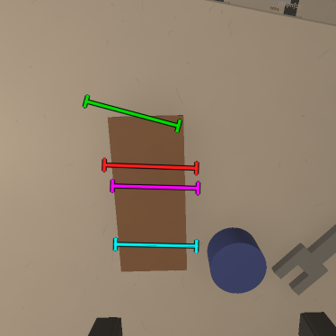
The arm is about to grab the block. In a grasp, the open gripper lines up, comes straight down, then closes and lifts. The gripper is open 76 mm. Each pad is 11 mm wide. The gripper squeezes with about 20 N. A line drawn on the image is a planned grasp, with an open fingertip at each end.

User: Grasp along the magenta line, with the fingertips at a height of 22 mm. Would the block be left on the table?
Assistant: No
